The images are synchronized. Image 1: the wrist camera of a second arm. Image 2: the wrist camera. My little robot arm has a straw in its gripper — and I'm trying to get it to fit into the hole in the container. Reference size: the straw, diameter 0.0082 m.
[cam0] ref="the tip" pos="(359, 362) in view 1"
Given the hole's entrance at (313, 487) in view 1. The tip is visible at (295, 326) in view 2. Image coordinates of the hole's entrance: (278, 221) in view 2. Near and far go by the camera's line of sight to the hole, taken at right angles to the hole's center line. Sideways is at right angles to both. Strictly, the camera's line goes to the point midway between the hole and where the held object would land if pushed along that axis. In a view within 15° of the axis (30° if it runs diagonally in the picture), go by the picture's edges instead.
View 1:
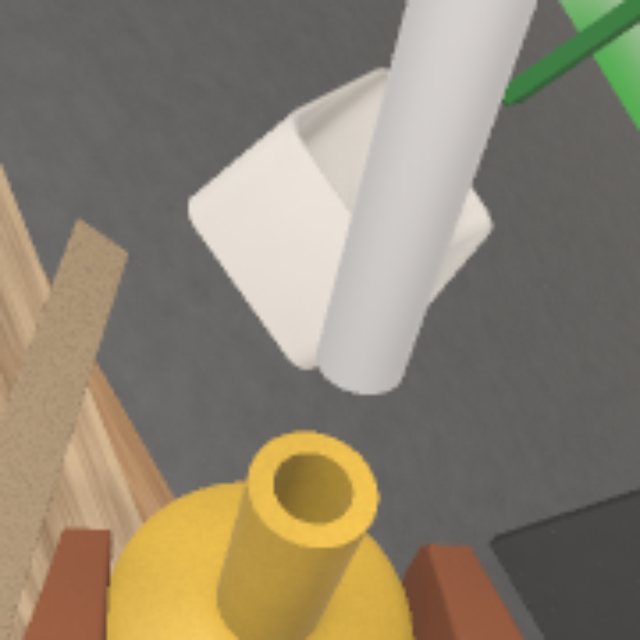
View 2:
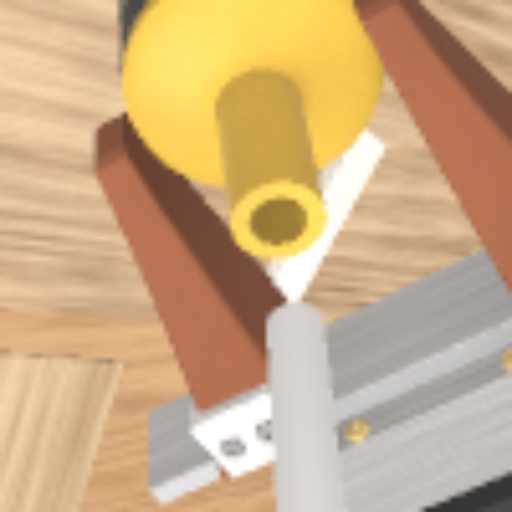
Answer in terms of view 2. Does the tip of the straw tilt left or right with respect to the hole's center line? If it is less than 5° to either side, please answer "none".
none
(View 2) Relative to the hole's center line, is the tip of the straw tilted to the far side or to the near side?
Far side
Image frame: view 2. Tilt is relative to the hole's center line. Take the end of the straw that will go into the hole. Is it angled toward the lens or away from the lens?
Away from the lens
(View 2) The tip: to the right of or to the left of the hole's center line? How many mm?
0 mm
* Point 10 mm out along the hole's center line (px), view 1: (332, 439)
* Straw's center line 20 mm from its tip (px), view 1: (417, 175)
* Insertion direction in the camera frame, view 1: [-0.11, 0.61, 0.78]
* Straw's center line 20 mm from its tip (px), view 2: (302, 415)
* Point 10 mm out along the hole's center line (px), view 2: (286, 263)
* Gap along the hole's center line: 23 mm
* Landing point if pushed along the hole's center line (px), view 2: (277, 223)
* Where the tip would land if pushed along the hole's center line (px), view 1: (310, 488)
